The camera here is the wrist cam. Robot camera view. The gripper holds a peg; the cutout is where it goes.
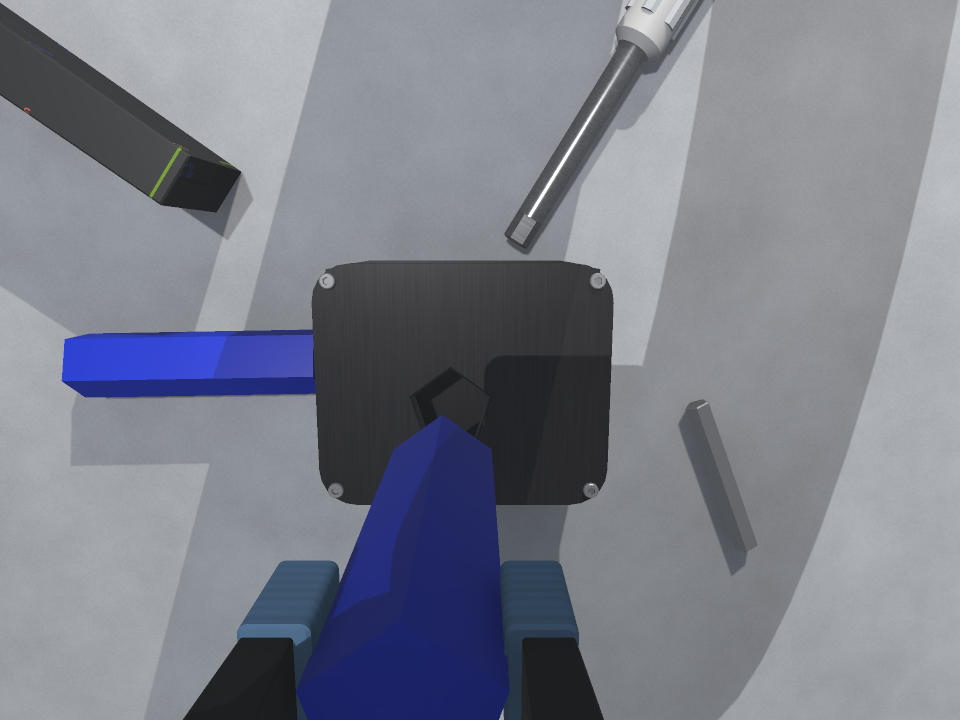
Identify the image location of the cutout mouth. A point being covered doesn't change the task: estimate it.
(451, 409)

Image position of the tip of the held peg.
(442, 464)

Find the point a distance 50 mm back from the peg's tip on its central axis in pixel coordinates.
(428, 559)

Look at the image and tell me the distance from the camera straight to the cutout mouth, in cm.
21.4 cm

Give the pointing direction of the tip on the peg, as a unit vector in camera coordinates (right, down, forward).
[0.00, -0.18, 0.98]

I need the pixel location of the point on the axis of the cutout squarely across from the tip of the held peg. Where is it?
(442, 462)

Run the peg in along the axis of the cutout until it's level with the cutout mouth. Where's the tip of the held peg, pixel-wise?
(451, 411)

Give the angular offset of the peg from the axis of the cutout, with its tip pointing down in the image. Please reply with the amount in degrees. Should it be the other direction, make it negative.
0

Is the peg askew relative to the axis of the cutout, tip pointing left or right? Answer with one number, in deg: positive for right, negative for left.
0

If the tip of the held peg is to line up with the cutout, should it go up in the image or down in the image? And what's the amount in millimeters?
up, 0.5 mm
